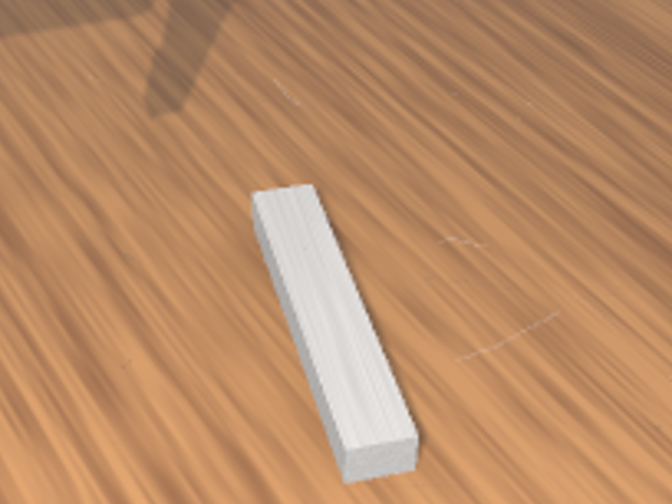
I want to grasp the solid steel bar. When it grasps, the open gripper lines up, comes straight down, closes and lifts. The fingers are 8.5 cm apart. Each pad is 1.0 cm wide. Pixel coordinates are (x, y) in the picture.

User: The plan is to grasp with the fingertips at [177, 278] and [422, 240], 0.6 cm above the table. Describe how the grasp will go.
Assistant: It's held firmly, and lifts cleanly.
